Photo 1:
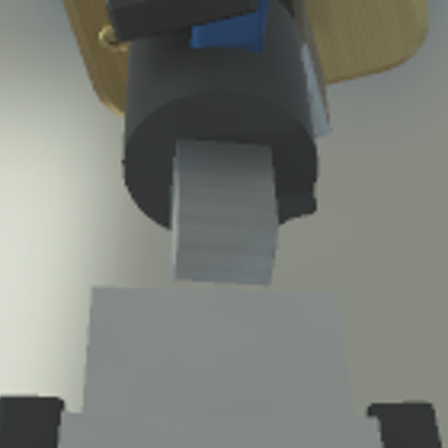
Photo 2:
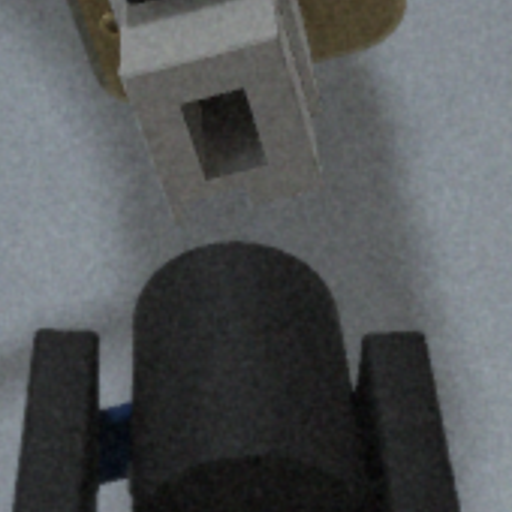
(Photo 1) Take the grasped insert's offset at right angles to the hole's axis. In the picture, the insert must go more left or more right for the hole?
More left

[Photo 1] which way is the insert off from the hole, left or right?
right

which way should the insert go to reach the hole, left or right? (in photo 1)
left

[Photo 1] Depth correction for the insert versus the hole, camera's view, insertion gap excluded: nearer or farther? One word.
farther

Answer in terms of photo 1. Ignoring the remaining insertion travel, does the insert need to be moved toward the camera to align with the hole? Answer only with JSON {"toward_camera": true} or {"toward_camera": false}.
{"toward_camera": false}
